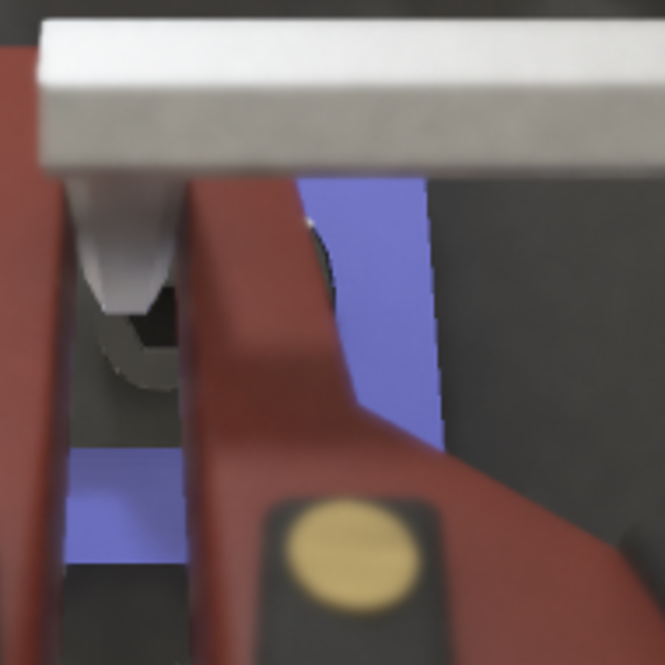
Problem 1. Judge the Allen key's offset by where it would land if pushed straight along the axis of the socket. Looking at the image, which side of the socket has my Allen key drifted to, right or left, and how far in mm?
Left, 4.0 mm

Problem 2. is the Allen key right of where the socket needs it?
no

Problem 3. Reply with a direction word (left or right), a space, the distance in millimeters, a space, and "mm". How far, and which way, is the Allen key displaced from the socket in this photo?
left 4.0 mm
